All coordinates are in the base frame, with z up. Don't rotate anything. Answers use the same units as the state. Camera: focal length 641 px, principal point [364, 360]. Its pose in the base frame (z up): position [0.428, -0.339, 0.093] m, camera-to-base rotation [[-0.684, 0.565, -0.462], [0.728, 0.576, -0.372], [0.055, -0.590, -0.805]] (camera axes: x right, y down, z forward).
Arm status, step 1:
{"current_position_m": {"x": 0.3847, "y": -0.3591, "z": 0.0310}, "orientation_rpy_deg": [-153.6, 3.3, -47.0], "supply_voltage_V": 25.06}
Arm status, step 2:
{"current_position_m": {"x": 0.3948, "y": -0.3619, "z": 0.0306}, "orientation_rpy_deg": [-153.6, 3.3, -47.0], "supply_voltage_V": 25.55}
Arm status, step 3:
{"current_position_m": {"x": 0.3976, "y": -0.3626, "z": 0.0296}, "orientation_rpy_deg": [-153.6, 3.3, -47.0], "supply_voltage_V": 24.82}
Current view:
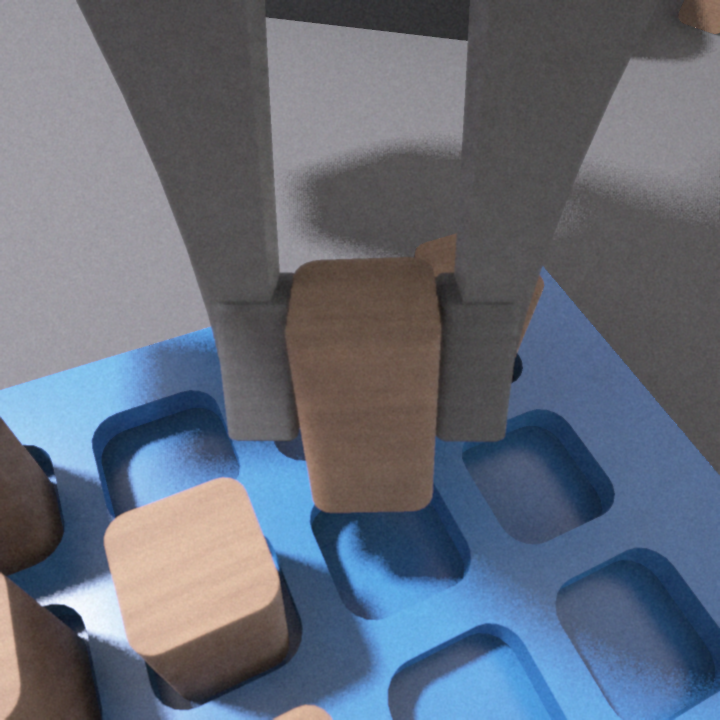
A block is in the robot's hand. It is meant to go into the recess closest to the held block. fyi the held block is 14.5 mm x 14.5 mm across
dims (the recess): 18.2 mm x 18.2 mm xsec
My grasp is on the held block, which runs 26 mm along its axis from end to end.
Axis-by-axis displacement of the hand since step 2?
{"x": 0.0028, "y": -0.0007, "z": -0.0010}

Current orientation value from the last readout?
[-153.6, 3.3, -47.0]

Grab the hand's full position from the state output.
{"x": 0.3976, "y": -0.3626, "z": 0.0296}
